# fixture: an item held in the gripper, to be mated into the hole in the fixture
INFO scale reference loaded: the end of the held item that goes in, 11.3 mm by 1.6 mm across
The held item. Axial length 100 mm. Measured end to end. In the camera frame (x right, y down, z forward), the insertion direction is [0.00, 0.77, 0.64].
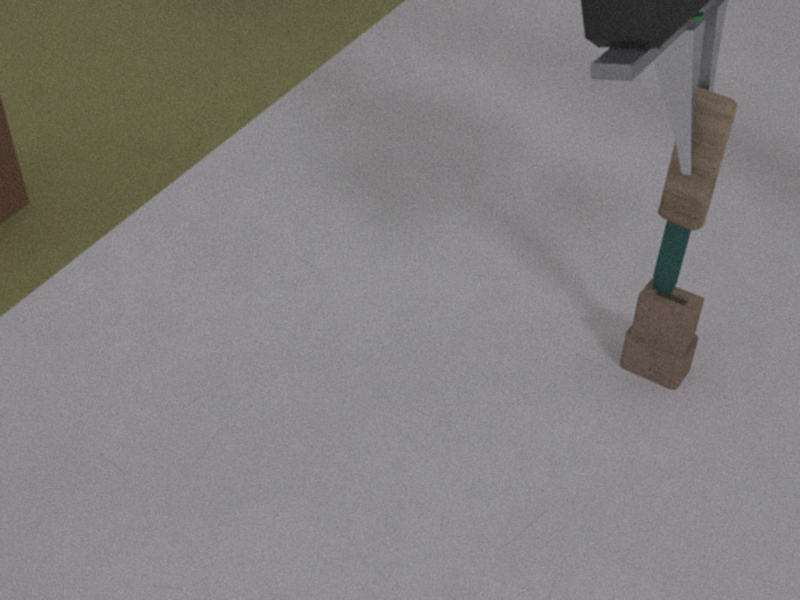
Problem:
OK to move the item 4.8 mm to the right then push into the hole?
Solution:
No. Tilt the item's back end 2.7 degrees nearer to the camera, pivoting on its leading end. Roll it 4.4 degrees anticlockwise, as seen from its back end. Then make that move, and push it straight in.
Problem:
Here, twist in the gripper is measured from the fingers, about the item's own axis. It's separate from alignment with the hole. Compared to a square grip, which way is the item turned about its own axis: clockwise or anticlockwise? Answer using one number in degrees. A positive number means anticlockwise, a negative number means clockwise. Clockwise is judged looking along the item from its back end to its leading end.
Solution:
-4.5
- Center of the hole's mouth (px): (671, 296)
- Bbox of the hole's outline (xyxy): [655, 288, 687, 304]
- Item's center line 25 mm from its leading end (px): (673, 247)
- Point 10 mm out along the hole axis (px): (675, 279)
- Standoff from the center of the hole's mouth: 1.3 mm
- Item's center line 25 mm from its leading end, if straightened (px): (671, 249)
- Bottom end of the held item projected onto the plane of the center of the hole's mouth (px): (660, 294)
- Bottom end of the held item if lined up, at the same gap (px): (672, 294)
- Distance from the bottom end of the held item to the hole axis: 4.8 mm
